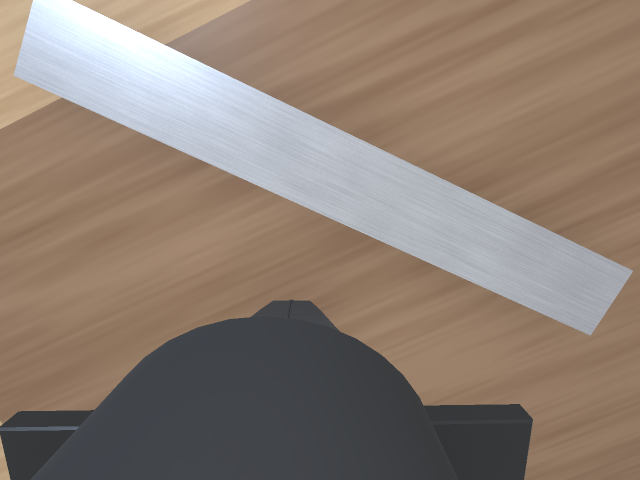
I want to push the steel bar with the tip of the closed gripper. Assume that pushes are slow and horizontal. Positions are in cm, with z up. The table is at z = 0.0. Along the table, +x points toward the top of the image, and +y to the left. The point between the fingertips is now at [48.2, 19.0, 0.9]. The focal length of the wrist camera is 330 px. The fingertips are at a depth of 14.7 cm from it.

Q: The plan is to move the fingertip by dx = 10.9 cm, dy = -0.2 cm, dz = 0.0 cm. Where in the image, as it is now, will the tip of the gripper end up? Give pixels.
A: [292, 48]

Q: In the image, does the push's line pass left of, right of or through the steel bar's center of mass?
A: Left of it

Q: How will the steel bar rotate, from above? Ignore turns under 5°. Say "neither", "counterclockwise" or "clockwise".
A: clockwise

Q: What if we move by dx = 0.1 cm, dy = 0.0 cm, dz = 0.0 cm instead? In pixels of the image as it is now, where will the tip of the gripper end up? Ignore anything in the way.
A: [291, 314]
